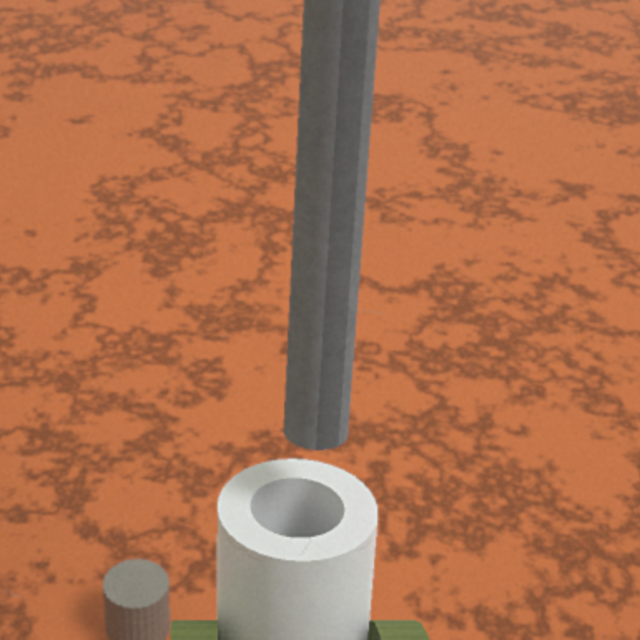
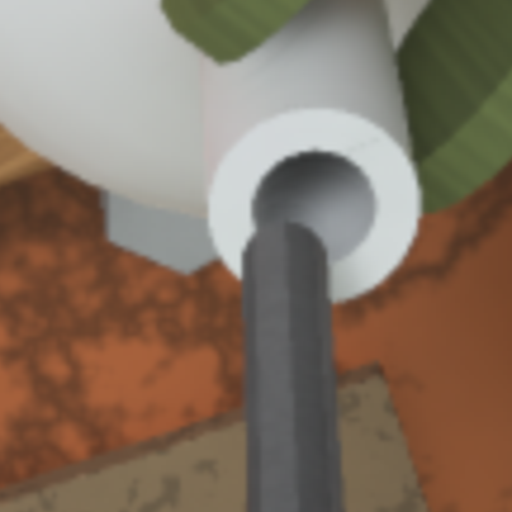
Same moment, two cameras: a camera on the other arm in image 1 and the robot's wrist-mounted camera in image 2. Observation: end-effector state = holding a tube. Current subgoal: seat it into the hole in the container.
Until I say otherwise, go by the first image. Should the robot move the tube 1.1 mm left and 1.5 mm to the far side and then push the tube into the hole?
No. That move goes the wrong way. Shift the tube 1.1 mm left and 1.5 mm to the near side. Then slide it straight in.
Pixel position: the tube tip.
(315, 431)
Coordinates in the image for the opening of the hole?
(297, 506)
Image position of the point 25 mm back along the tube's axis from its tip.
(336, 89)
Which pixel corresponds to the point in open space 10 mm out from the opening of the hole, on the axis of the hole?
(302, 388)
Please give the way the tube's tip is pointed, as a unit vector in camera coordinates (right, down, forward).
[-0.01, 0.91, 0.42]
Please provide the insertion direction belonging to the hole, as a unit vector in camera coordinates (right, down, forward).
[0.00, 0.90, 0.44]
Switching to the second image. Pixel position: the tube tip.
(284, 261)
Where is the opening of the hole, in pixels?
(313, 209)
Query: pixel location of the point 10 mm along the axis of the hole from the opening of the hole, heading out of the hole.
(323, 293)
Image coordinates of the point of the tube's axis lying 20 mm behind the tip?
(293, 450)
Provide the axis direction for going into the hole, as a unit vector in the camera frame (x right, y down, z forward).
[-0.03, -0.62, 0.79]
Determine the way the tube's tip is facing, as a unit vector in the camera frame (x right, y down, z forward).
[0.00, -0.63, 0.78]
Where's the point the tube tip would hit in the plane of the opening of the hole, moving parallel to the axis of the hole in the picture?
(280, 215)
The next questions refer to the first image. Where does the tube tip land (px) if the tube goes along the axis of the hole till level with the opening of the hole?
(312, 494)
